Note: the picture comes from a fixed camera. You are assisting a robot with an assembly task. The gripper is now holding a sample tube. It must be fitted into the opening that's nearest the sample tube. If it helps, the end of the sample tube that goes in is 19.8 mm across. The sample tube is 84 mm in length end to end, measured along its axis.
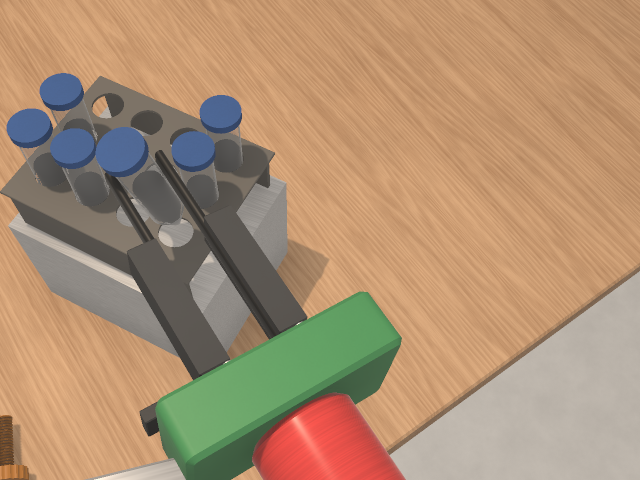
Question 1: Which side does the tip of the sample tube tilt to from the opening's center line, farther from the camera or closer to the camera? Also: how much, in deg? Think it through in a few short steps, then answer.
Tip at [176, 221]
50 mm back along its center line: [145, 181]
If it were straight, that would be at [163, 171]
The difference has a component of 4.9 px closer to the camera
At about 1.63 px/mm, that's 4.9 / 1.63 = 3.0 mm
Its rear end leans asin(3.0 / 50) = 3° that way, so its tip points farther from the camera
=> 3° farther

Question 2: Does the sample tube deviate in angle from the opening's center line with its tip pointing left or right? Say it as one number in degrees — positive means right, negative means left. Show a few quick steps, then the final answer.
Tip at [176, 221]
50 mm back along its center line: [145, 181]
If it were straight, that would be at [163, 171]
The difference has a component of 19.7 px left
At about 2.01 px/mm, that's 19.7 / 2.01 = 9.8 mm
Its rear end leans asin(9.8 / 50) = 11° that way, so its tip points right
=> 11

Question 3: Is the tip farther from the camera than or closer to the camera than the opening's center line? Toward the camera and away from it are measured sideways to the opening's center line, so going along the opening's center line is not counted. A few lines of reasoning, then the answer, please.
Tip at [176, 221], opening at [175, 231]
Gap along the axis ≈ 16.6 mm
Pushed straight in, it lands at [180, 235]
Its miss has a component of 4.9 px closer to the camera
Scale that way ≈ 1.47 px/mm
Offset = 4.9 / 1.47 = 3.3 mm
=> closer
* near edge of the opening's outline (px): [179, 246]
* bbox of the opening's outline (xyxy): [158, 216, 193, 247]
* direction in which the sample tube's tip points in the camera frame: [0.14, 0.37, 0.92]
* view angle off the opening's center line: 31°
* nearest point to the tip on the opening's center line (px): [171, 217]
